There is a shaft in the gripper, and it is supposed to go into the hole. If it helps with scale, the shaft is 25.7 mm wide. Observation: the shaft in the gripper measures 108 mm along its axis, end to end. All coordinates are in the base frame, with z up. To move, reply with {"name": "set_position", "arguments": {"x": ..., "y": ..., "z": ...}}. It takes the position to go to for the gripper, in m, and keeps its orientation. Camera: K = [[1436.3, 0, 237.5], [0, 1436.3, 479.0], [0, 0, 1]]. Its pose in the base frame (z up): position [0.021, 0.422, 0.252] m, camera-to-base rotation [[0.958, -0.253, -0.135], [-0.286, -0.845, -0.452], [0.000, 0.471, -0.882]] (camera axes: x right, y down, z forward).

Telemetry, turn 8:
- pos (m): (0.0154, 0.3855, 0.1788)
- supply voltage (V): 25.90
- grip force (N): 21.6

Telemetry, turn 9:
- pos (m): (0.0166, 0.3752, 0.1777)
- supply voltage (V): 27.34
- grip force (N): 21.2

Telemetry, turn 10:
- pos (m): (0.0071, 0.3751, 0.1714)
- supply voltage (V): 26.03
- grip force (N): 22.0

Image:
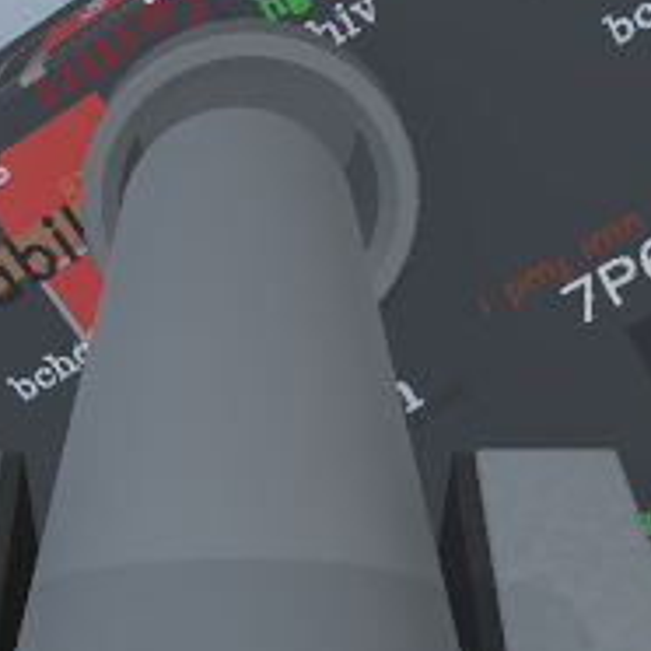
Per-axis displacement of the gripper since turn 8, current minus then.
(-0.0083, -0.0104, -0.0074)
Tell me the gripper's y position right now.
0.3751
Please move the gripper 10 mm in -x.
{"name": "set_position", "arguments": {"x": -0.0029, "y": 0.3751, "z": 0.1714}}
